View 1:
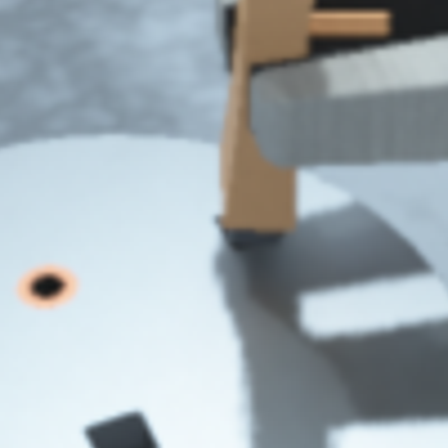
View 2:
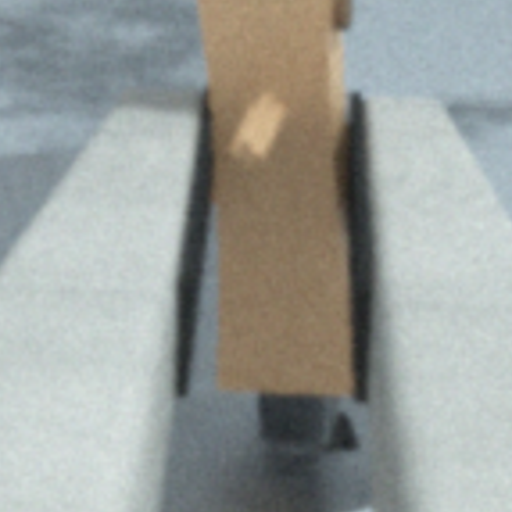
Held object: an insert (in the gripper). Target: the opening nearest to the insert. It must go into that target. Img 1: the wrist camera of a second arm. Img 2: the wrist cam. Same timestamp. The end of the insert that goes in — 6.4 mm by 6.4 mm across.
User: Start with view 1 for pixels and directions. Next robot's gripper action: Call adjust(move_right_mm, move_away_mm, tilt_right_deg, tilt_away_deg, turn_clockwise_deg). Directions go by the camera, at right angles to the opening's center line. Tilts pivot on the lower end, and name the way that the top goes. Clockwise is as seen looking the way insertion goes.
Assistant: adjust(-0.6, 1.2, -5, 4, -20)

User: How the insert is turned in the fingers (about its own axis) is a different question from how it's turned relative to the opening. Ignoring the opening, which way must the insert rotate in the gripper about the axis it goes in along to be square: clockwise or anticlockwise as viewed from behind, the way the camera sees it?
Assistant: anticlockwise

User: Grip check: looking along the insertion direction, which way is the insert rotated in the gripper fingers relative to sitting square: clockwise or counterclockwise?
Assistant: Clockwise

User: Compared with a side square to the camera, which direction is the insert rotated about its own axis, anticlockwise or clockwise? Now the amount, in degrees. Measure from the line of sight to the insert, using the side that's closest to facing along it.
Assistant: Hard to tell from this view: probably between 10.0° clockwise and 21.0° anticlockwise. I'd look again from closer, or from another side.

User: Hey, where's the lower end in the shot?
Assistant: [253, 226]

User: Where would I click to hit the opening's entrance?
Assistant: [248, 226]

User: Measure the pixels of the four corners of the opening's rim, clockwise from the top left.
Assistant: [211, 217], [263, 201], [287, 236], [233, 252]

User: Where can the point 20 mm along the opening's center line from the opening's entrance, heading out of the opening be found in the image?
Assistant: [243, 101]

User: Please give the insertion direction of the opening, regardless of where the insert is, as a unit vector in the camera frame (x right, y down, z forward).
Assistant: [0.07, 0.85, 0.51]

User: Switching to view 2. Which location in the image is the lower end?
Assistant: [300, 423]

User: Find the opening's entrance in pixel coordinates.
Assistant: [315, 432]

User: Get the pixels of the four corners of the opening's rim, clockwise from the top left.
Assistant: [269, 415], [346, 410], [362, 450], [281, 455]

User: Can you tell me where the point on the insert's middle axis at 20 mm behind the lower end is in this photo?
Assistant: [287, 226]

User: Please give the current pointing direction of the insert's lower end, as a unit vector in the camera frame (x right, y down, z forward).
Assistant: [0.05, 0.94, 0.34]

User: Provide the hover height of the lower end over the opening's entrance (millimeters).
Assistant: 1.1

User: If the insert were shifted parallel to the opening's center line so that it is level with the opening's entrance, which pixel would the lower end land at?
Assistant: [300, 434]

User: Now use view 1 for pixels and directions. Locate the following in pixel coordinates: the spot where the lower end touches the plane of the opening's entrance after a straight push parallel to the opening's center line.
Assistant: [253, 233]
